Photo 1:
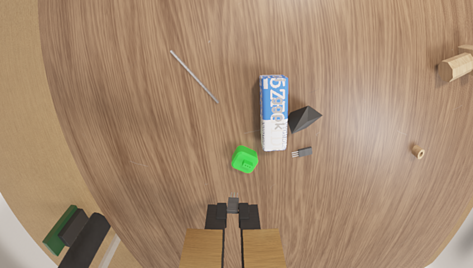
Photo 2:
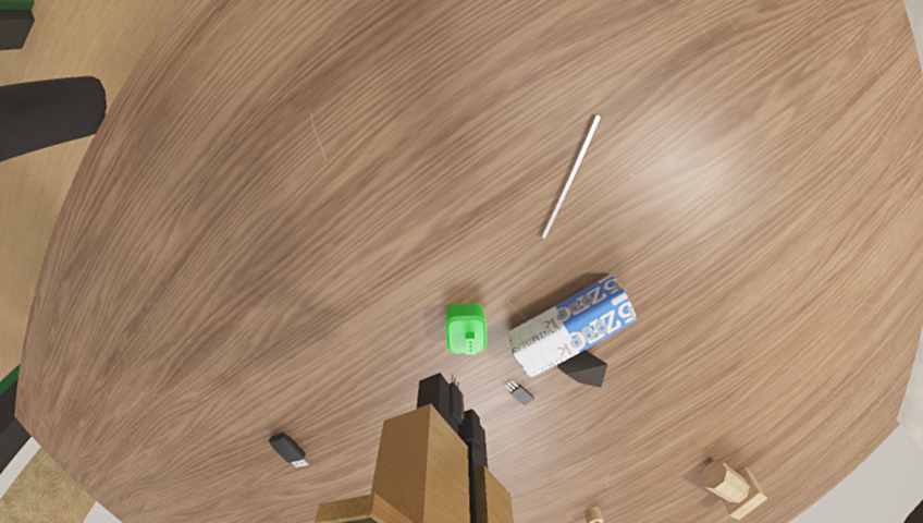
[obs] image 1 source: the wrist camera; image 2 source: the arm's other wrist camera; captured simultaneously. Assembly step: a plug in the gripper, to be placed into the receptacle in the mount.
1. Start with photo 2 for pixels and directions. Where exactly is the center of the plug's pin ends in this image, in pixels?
(455, 378)
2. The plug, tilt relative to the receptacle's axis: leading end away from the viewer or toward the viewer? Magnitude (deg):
Hard to tell from this view: somewhere between 28 deg toward and 11 deg away. A closer look or another angle would help.
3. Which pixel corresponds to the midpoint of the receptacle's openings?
(470, 346)
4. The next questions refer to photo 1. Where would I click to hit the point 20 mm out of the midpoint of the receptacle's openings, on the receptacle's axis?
(248, 178)
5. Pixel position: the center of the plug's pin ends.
(234, 192)
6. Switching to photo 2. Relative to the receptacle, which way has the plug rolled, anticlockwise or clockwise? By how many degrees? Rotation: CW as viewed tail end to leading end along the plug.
Unclear from this view: probably between 3 deg anticlockwise and 31 deg anticlockwise. A closer look or another angle would help.
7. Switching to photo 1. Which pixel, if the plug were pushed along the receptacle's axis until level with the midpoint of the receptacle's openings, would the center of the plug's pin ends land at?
(235, 168)
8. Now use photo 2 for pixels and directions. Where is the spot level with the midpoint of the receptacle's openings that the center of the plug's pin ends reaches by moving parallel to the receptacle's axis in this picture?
(455, 331)
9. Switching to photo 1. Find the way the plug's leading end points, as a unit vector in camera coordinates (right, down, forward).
[0.07, -0.38, 0.92]
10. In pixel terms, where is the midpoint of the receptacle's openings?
(247, 166)
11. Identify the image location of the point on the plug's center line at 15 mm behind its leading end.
(233, 204)
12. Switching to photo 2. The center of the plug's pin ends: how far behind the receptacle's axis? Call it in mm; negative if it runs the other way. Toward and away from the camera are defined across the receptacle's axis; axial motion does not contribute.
-10.2
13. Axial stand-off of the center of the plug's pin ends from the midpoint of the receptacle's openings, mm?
38.4 mm
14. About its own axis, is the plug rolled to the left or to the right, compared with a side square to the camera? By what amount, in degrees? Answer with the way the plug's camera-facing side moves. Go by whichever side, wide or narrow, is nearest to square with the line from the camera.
Unclear from this view: probably between 50 deg left and 21 deg left. I'd look again from closer, or from another side.
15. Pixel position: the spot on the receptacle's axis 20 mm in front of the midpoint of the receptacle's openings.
(472, 369)
